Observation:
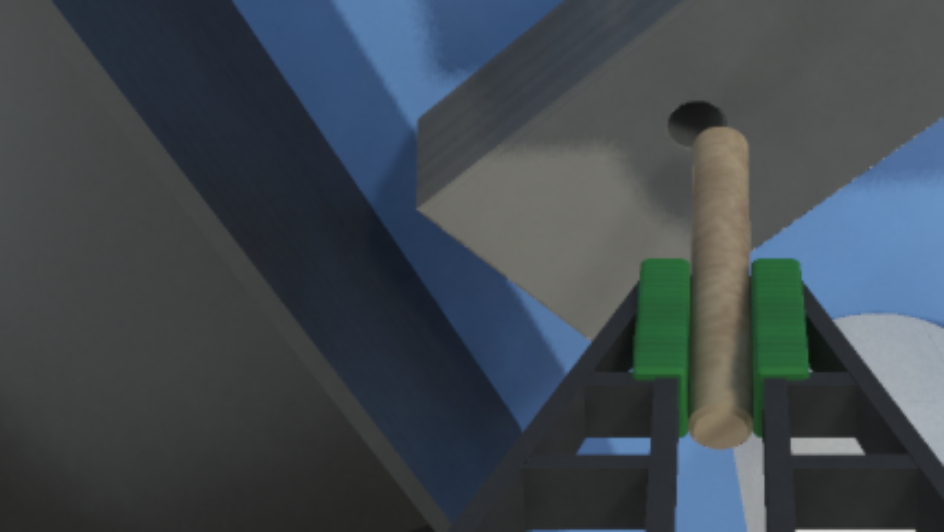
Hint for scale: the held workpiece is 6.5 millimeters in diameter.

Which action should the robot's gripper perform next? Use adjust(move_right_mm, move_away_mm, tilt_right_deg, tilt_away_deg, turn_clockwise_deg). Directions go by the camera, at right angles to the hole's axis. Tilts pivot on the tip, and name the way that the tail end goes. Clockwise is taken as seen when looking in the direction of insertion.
adjust(-2.4, 0.0, 7, 1, 0)
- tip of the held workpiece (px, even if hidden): (720, 145)
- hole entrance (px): (695, 126)
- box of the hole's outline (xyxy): [667, 103, 724, 148]
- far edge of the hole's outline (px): (700, 148)
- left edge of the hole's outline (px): (668, 131)
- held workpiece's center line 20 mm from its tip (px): (720, 255)
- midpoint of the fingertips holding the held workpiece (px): (720, 290)
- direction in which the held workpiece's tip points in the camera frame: [0.00, -0.66, 0.75]
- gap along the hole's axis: 4.7 mm
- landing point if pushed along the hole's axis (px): (715, 122)
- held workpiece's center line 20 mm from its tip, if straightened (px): (742, 254)
